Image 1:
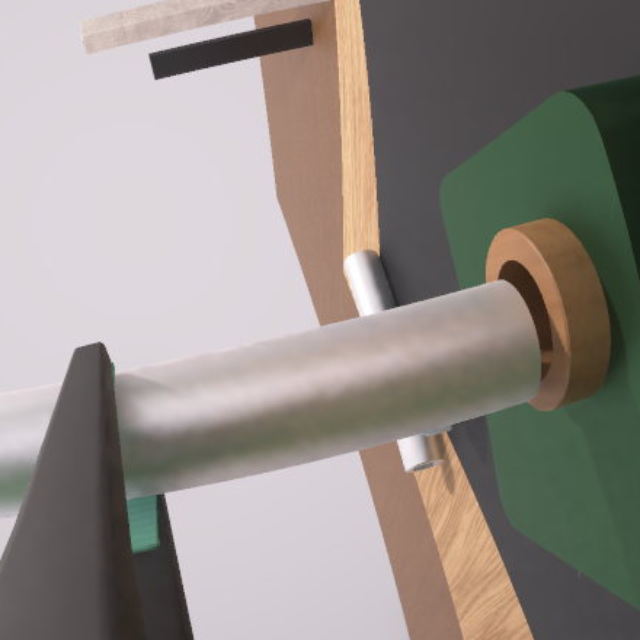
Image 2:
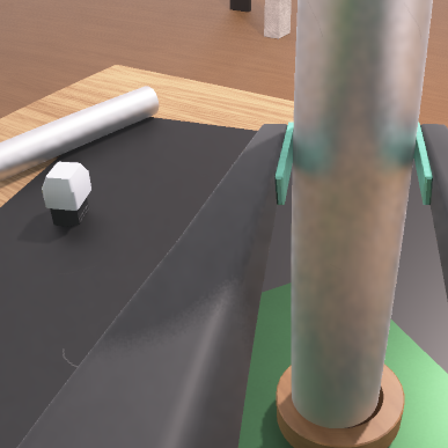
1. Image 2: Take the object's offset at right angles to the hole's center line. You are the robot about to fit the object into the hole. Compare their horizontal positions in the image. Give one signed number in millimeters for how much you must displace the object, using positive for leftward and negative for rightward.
-1 mm

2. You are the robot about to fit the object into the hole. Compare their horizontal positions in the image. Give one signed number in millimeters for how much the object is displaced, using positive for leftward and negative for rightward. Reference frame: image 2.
+1 mm

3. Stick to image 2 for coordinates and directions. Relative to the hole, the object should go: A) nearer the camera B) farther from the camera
B

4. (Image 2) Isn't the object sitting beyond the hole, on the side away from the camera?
No

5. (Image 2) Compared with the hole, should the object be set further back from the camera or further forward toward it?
Further back
